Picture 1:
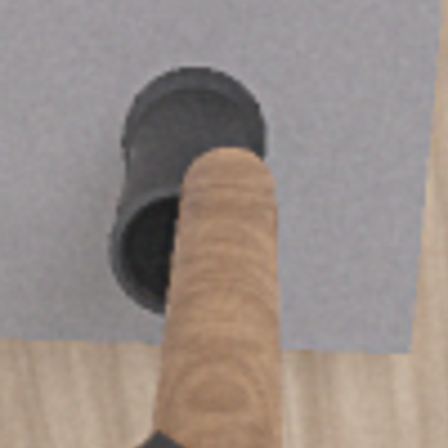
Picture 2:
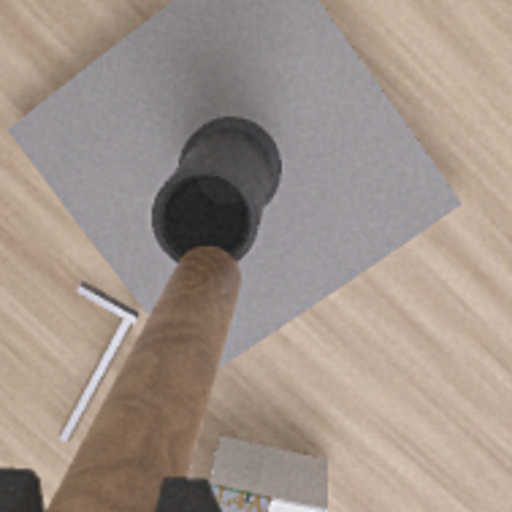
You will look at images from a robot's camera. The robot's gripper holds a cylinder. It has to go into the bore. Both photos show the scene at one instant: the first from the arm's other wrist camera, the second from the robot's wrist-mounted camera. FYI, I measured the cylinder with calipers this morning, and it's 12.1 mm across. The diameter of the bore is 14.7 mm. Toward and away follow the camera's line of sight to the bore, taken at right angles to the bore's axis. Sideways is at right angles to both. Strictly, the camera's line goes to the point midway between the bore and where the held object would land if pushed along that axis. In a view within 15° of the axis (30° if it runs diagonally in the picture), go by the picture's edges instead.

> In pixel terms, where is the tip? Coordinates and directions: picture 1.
(229, 191)

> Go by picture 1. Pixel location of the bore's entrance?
(180, 253)

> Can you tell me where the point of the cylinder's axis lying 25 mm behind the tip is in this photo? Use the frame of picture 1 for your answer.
(225, 271)

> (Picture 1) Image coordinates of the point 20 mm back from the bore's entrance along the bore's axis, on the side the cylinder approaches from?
(172, 318)

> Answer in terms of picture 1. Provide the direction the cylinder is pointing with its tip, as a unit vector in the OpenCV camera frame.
[0.03, -0.50, 0.87]

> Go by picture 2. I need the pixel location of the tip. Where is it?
(207, 278)

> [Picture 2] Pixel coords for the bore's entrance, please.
(204, 219)

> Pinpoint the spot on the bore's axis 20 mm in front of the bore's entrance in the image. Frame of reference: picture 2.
(188, 252)

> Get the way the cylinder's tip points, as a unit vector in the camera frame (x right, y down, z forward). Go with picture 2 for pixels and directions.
[0.01, -0.18, 0.98]

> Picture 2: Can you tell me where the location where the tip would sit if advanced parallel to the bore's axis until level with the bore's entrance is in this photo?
(208, 278)

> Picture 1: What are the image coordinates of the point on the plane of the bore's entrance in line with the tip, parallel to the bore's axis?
(229, 191)

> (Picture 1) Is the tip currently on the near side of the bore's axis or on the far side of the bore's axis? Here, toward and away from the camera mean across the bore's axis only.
Near side

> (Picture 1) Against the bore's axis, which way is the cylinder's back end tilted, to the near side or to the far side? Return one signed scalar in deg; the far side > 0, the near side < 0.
0

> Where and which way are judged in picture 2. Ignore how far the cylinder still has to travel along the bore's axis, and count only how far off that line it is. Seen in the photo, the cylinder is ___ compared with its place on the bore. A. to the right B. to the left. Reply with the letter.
A
